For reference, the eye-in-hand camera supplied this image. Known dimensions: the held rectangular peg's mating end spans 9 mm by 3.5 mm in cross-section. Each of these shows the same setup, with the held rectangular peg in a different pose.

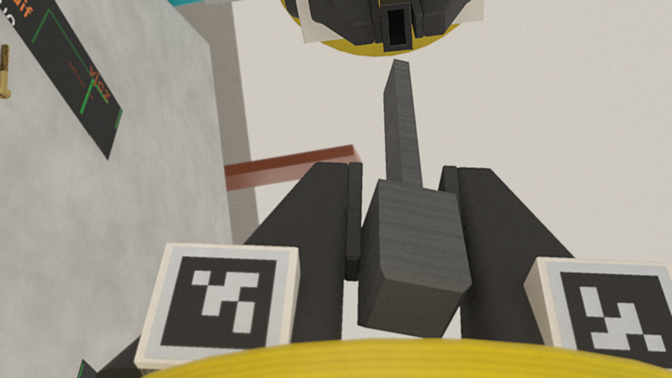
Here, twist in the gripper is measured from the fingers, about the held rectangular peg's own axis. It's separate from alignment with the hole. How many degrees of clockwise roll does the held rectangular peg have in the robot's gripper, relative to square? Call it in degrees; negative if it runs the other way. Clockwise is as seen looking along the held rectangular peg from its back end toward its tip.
12
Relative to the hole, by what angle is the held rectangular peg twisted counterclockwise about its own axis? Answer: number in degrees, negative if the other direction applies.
-20
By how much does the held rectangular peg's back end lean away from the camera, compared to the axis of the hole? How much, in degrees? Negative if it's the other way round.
0
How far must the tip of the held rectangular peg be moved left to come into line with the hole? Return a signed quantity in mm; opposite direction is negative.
-1.2
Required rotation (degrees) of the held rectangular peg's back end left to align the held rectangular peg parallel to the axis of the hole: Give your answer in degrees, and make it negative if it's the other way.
0
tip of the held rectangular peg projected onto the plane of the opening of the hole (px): (391, 24)
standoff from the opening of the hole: 29.2 mm

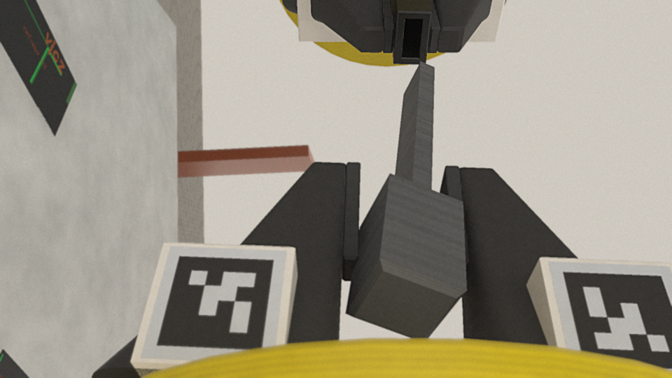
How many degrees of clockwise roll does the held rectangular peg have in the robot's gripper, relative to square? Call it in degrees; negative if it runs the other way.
20
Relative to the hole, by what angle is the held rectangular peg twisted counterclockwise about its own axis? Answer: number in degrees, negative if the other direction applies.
-20
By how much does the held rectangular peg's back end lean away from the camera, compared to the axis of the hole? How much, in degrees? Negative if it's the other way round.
-1
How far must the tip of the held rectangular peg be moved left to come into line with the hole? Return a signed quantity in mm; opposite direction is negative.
0.3
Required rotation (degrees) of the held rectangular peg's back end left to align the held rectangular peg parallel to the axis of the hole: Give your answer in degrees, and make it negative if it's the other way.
-5
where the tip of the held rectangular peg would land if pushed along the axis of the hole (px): (415, 56)
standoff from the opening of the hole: 12.0 mm

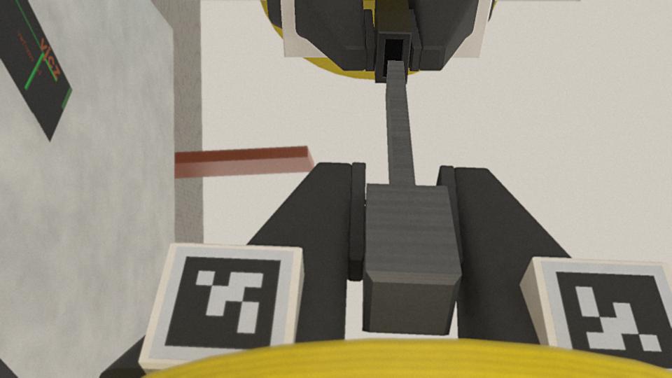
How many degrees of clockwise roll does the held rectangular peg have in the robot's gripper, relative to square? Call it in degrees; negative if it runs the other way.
0
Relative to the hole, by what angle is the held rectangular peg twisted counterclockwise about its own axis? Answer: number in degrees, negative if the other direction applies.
0
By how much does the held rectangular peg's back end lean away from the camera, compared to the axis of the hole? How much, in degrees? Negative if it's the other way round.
0
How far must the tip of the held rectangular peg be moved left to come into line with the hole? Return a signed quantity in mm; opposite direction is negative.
0.0
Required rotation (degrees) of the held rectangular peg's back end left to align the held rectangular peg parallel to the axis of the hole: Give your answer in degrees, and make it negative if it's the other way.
0
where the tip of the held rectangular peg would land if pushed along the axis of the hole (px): (392, 59)
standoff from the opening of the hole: 9.6 mm

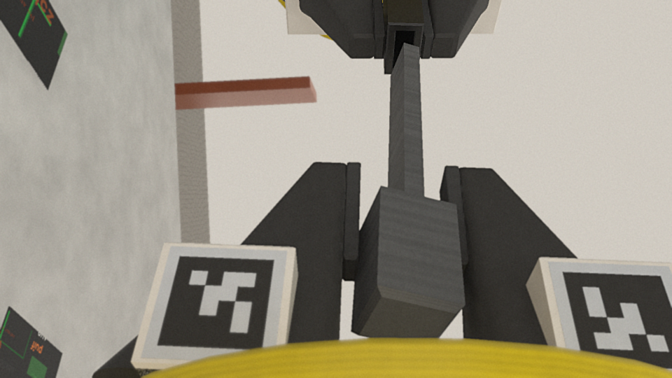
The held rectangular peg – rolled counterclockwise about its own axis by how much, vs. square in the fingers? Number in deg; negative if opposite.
-15
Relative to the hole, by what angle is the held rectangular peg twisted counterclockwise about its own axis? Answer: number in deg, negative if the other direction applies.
-15
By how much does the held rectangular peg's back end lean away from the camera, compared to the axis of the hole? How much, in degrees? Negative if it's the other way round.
0
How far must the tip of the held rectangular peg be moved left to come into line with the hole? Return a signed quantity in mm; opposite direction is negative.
0.1
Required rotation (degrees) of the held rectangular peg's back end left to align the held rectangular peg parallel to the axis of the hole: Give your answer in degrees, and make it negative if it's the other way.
-2
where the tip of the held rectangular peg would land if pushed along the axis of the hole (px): (403, 50)
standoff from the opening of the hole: 4.1 mm

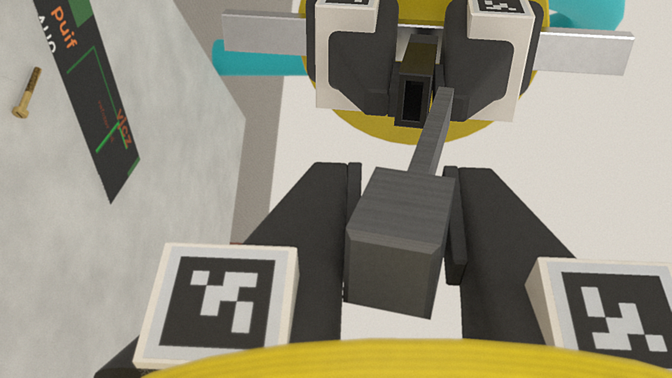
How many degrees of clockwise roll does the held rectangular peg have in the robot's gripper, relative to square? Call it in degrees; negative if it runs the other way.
1
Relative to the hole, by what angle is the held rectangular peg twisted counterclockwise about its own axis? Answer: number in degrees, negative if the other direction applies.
0
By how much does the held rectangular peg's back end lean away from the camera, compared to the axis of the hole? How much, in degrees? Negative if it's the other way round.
1
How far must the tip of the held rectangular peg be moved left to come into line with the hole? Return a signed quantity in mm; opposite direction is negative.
7.4
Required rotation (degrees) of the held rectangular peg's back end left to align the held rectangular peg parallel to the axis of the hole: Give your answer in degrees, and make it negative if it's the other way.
-5
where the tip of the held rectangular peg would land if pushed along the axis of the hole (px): (444, 100)
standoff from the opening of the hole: 3.2 mm

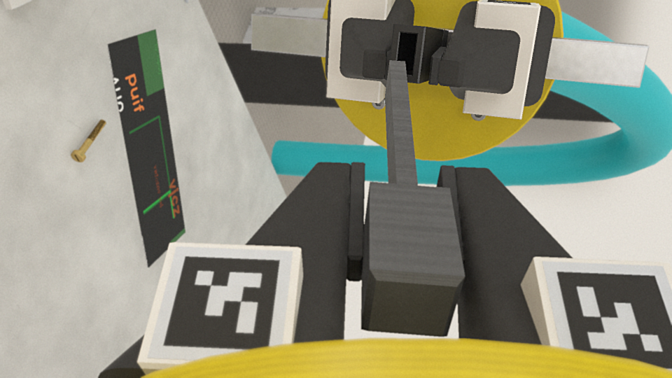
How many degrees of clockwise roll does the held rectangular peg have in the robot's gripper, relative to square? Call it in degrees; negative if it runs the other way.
3
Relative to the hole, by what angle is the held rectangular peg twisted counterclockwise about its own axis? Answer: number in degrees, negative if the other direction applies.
-3
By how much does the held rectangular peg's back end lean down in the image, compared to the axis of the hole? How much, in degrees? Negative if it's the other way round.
25
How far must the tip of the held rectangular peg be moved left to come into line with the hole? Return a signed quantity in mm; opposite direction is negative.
-0.1
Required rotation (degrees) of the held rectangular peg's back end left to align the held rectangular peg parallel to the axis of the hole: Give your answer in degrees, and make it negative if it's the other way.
14
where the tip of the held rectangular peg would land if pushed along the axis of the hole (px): (404, 75)
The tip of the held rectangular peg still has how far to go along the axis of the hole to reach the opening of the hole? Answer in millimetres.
Unclear when looking along the axis: probably 3 to 19 mm. A look from the side would settle it.

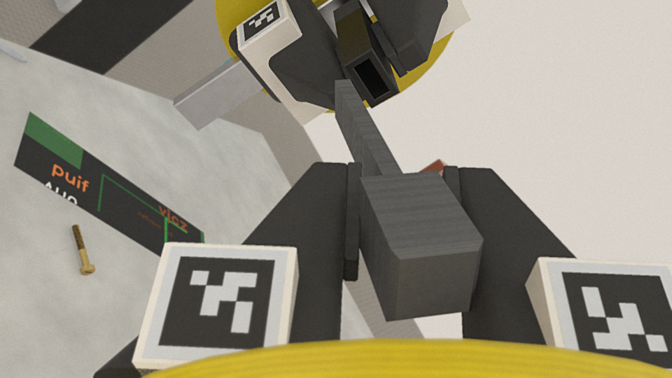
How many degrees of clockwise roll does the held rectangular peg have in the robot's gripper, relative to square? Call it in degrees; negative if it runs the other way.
-1
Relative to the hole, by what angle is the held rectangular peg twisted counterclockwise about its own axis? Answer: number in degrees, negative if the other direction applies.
-33
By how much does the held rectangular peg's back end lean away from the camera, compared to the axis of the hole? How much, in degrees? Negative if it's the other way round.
-2
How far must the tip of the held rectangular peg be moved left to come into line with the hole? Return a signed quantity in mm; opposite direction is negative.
-7.7
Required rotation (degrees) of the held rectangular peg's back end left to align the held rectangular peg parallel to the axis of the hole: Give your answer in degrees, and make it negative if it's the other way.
7
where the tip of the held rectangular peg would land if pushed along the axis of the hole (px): (340, 88)
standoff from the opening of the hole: 4.8 mm

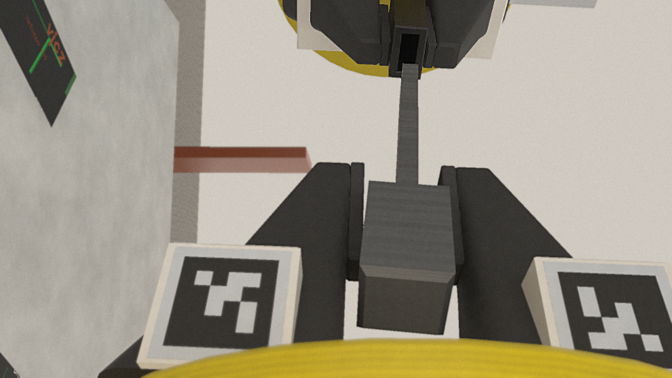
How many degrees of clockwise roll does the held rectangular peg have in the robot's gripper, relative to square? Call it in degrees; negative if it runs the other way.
0
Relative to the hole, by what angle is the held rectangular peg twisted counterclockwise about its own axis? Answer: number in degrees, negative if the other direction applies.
2
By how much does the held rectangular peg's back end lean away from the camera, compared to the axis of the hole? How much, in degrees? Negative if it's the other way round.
-1
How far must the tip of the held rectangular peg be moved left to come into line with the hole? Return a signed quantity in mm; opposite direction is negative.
-0.2
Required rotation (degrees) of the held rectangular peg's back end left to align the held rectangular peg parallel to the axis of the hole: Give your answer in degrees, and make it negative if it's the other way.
-2
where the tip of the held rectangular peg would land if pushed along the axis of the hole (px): (407, 60)
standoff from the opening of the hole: 10.9 mm
